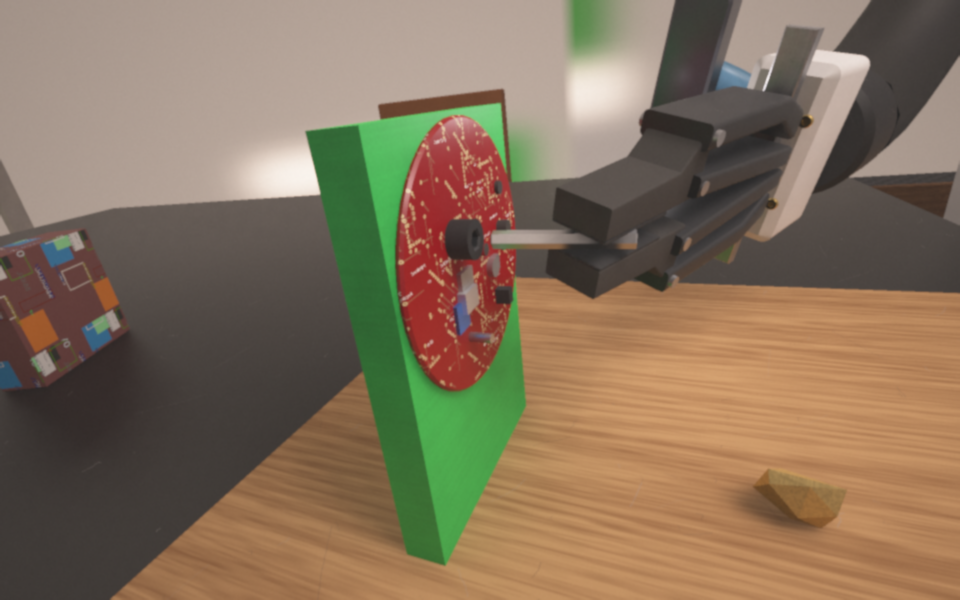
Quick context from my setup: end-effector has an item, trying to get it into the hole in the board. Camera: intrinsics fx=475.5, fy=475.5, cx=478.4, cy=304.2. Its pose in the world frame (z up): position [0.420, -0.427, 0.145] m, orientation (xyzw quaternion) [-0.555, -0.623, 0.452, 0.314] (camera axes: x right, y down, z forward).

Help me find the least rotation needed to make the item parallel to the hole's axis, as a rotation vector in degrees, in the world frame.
[2, 0, -9]
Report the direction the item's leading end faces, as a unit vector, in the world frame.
[-0.05, -1.00, 0.04]
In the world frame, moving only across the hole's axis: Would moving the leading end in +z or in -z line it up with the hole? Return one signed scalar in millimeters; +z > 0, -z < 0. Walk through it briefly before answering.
Move down in the image ≈ 0.0 mm, along [0.28, -0.06, -0.96]
Move away from the camera ≈ 0.1 mm, along [-0.94, 0.19, -0.29]
z: 0.0 × -0.96 + 0.1 × -0.29 = 0.0 mm
Answer: 0.0
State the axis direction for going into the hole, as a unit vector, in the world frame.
[-0.20, -0.98, 0.00]
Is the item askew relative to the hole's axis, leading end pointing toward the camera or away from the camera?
Toward
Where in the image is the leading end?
(492, 239)
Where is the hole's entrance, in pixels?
(476, 239)
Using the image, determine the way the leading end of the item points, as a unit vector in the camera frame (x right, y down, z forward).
[-0.97, -0.03, 0.24]
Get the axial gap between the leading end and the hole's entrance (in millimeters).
5.3
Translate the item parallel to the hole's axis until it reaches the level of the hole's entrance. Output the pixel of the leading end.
(475, 239)
